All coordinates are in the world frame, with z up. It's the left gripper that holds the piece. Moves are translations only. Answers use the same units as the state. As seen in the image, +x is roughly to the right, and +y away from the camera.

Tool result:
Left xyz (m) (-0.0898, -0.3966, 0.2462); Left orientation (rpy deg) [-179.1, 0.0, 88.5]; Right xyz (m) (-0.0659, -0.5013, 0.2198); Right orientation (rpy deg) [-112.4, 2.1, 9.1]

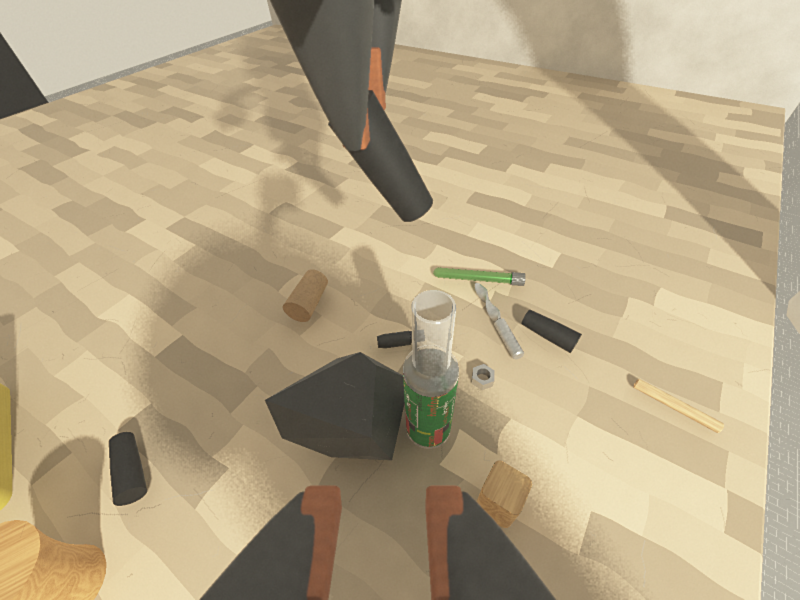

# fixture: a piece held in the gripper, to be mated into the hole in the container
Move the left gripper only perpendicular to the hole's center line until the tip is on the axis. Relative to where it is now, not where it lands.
(0.0092, -0.0122, 0.0000)
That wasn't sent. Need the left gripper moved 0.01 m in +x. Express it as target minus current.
(0.0100, 0.0000, 0.0000)
